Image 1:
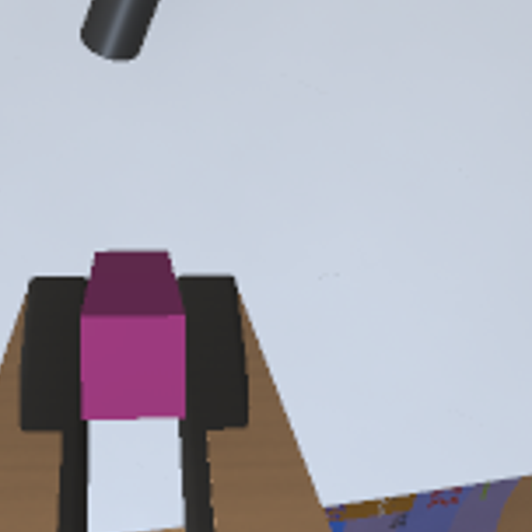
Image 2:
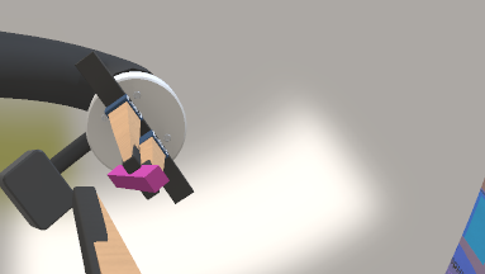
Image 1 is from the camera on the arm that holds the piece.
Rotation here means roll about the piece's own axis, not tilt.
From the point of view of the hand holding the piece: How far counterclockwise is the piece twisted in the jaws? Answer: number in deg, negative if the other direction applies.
0
